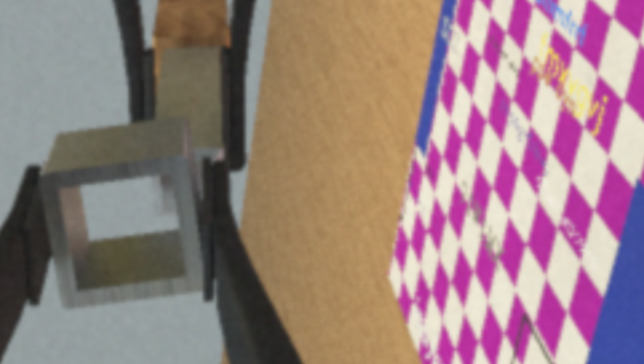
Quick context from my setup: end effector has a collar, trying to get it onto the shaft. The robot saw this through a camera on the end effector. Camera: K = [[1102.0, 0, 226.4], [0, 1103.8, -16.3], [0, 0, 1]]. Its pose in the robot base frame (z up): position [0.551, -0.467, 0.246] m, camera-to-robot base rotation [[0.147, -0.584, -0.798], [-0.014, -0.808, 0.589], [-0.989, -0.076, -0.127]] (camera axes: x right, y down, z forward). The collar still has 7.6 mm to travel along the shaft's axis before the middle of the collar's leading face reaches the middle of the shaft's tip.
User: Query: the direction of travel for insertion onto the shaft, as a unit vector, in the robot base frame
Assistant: [-0.63, 0.77, -0.09]
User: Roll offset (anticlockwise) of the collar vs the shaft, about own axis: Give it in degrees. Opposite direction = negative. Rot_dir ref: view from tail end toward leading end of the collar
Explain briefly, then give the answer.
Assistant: Across its leading end, its midline runs from (64,196) to (198,178)
Matched to the shaft, that would run from (64,189) to (198,185)
So it's rolled about 7° anticlockwise
So: 7
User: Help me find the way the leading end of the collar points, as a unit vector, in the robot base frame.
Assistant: [-0.66, 0.75, -0.09]
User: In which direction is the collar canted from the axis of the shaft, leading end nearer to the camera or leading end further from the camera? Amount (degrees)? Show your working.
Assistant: If it were straight, the collar would be seen about 25° from end-on
It's seen about 23° from end-on
Its tail end leans 25 - 23 = 2° nearer to the camera, so its leading end points further from the camera
So: Further, 2°
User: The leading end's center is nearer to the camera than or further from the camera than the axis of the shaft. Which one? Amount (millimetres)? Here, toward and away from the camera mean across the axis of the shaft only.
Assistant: Nearer, 2.3 mm
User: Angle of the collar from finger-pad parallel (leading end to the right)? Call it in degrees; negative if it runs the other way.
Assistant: 0
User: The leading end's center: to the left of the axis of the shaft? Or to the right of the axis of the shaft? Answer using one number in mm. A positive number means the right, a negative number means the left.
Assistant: -10.6
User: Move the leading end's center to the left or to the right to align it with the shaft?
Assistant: Right
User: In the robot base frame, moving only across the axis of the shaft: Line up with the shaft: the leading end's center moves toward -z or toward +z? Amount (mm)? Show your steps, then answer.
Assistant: Move to the right ≈ 10.6 mm, along [0.06, -0.07, -1.00]
Move further from the camera ≈ 2.3 mm, along [-0.78, -0.63, 0.00]
z: 10.6 × -1.0 + 2.3 × 0.0 = -10.6 mm
So: -z, 10.6 mm
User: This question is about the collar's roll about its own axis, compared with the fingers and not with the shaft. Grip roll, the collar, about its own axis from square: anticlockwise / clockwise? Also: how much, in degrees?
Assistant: Anticlockwise, 7°
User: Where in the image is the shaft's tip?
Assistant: (187,186)
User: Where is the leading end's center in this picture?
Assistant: (131,187)
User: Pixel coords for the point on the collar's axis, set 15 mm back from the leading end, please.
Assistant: (125,221)
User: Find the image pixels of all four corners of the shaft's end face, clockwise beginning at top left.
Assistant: (160,163), (212,161), (213,209), (161,211)
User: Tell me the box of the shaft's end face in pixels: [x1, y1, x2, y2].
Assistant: [160, 161, 213, 211]
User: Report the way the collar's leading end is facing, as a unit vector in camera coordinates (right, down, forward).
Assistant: [-0.01, -0.21, 0.98]
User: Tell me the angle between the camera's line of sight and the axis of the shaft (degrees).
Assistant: 25°
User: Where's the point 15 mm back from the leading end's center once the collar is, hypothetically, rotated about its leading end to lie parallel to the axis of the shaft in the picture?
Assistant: (125,224)
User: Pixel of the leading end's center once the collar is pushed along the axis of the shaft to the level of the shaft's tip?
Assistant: (134,170)
